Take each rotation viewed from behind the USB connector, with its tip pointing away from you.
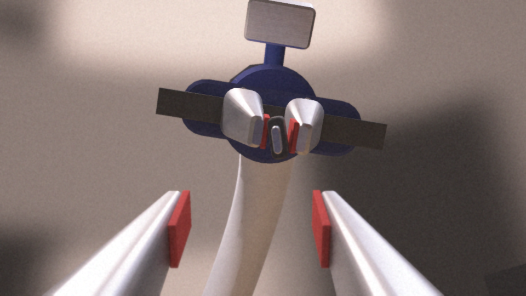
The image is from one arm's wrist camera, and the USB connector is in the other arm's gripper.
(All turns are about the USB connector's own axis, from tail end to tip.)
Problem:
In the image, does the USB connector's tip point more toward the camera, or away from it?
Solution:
toward
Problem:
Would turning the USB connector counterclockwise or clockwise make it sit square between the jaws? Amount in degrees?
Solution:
17° counterclockwise
